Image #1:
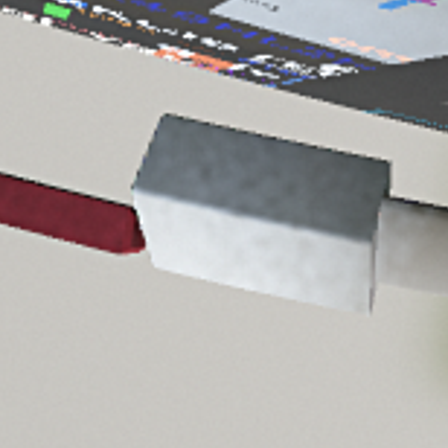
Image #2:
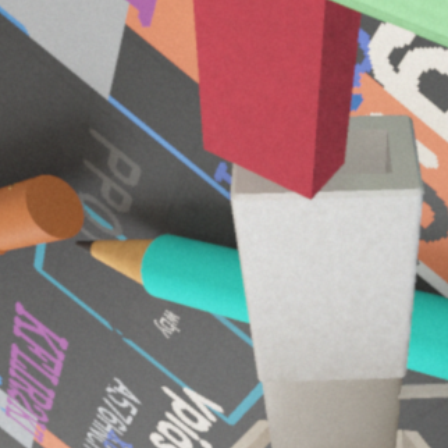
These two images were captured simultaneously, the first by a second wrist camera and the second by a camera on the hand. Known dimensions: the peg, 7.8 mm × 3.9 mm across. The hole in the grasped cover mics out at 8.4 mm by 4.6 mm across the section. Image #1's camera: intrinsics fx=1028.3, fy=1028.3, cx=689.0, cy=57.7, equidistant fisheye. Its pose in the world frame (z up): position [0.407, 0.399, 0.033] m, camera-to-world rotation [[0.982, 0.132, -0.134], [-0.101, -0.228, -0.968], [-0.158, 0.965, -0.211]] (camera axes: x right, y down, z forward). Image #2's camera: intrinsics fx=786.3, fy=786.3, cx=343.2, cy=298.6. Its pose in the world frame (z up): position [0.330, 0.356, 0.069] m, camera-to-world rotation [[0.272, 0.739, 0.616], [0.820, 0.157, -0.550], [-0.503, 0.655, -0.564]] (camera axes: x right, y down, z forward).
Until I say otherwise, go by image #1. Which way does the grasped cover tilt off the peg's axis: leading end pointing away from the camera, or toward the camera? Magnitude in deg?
Away, 6 degrees

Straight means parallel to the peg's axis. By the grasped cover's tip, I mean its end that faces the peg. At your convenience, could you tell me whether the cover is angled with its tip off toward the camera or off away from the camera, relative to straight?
Away

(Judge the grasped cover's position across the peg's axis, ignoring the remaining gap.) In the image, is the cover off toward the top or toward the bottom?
Top

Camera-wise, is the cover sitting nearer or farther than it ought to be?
nearer

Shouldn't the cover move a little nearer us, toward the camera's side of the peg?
No

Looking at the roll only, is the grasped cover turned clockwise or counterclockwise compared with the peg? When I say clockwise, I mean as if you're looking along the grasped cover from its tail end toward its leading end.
Clockwise

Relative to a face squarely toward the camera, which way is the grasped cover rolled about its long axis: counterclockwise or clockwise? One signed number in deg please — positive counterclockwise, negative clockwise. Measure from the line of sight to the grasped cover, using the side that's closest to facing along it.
-31
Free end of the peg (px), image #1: (140, 232)
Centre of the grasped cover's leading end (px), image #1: (156, 191)
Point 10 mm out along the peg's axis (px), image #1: (250, 258)
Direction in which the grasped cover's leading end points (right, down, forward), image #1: [-0.97, -0.19, -0.17]
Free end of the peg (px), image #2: (274, 163)
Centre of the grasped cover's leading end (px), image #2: (325, 152)
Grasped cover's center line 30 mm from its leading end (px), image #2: (333, 405)
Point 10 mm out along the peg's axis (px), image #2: (272, 267)
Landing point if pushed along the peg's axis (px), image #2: (326, 140)
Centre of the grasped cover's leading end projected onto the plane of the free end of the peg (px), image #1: (145, 189)

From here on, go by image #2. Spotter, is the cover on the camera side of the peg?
No

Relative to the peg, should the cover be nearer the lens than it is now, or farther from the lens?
Nearer
